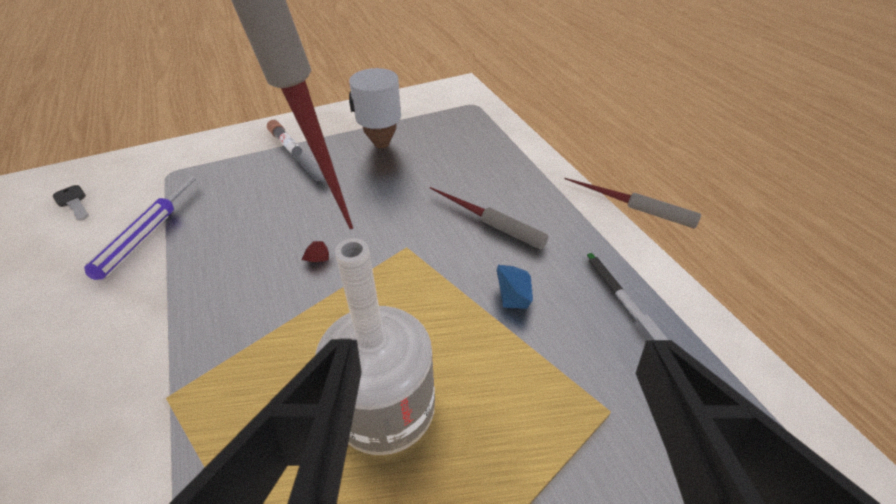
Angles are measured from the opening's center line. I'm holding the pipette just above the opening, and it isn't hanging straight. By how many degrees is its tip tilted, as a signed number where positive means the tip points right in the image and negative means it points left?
8.3°
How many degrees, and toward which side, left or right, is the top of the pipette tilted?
8.3 degrees, left
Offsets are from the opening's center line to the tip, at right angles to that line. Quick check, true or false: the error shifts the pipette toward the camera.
True
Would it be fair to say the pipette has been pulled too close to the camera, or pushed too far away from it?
pulled
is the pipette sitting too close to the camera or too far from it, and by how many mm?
too close to the camera, 1.5 mm
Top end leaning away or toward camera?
away
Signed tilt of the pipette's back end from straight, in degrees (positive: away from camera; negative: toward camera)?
+4.3°
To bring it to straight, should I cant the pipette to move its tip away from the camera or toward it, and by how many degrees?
Tip away from the camera, 4.3°
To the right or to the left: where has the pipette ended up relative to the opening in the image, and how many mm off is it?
To the right, 1.4 mm
